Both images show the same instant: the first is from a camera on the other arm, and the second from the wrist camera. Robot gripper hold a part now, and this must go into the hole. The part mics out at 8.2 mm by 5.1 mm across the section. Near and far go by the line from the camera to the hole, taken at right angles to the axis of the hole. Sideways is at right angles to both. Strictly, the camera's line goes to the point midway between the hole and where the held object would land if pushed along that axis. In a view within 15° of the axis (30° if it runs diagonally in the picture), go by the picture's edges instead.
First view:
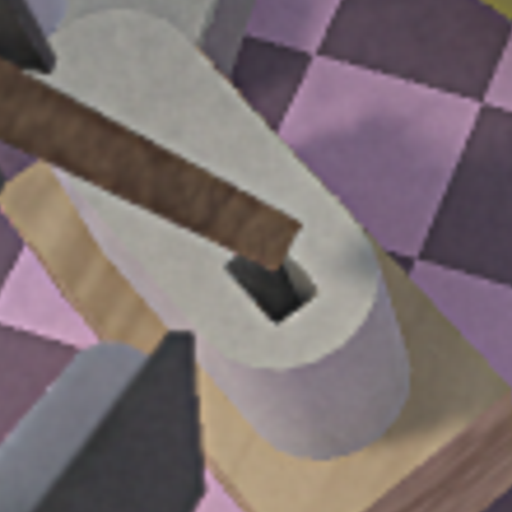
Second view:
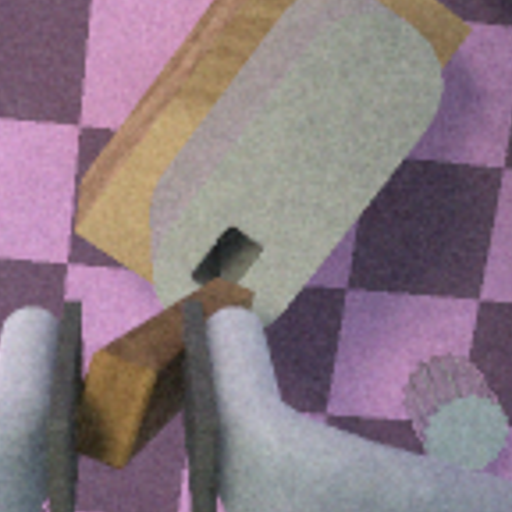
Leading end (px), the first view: x=257, y=231
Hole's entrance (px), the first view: x=272, y=277
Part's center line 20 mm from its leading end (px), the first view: x=140, y=171
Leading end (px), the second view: x=224, y=316
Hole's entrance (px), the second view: x=227, y=263
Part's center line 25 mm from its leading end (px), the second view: x=183, y=350
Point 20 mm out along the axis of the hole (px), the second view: x=240, y=323
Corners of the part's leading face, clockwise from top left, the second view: x=215, y=276, x=256, y=291, x=233, y=357, x=192, y=341
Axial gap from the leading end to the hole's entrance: 14.0 mm
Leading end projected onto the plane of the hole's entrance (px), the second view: x=216, y=275
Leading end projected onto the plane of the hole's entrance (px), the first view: x=283, y=292

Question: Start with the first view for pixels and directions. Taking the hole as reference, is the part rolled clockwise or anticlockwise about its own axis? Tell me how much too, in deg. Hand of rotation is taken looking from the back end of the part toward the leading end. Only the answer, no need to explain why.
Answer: 18° anticlockwise

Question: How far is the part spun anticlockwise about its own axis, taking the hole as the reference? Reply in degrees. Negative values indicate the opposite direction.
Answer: 18

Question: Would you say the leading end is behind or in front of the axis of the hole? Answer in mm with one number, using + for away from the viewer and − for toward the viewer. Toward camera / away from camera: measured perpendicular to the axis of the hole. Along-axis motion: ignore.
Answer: -2.0

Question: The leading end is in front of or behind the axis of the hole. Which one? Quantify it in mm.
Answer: 2.0 mm in front

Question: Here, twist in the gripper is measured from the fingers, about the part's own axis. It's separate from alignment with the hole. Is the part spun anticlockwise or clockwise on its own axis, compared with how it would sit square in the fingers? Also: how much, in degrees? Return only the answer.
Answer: 19° clockwise

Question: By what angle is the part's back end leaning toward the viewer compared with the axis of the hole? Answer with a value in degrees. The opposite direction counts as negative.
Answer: 2

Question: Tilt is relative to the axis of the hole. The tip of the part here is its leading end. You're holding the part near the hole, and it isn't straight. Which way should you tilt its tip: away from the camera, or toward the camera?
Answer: toward

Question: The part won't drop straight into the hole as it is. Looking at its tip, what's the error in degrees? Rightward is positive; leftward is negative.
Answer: +19°

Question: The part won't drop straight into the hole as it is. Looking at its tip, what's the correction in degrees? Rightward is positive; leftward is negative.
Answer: -19°
